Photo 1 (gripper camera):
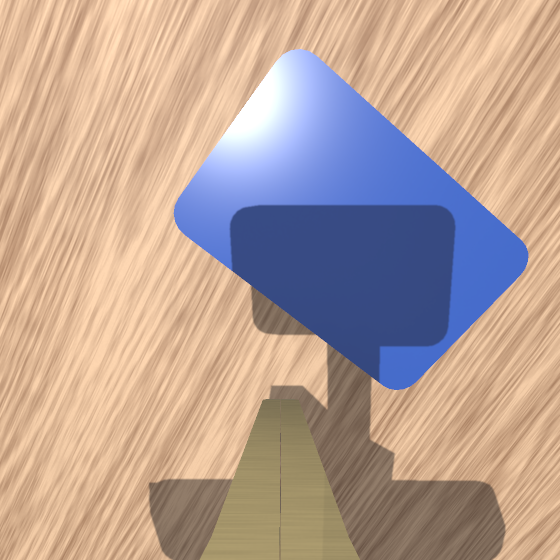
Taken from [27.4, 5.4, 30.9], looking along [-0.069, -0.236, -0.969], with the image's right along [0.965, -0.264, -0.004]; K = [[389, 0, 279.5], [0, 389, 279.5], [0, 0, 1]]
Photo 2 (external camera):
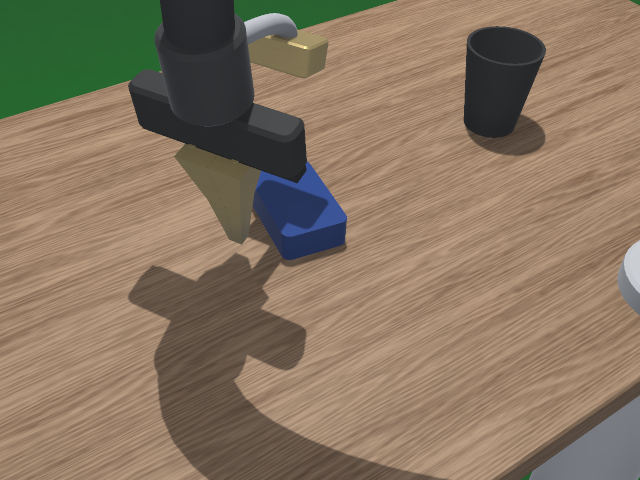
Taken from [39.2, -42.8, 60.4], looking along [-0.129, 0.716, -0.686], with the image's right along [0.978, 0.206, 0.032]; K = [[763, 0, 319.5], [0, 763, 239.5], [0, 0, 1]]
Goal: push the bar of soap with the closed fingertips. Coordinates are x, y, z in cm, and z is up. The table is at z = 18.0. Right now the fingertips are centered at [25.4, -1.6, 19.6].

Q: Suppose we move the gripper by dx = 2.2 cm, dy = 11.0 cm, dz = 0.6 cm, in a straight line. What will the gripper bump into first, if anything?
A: The bar of soap

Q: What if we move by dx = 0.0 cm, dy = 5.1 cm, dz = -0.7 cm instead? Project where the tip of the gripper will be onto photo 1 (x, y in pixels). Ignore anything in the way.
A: [237, 255]
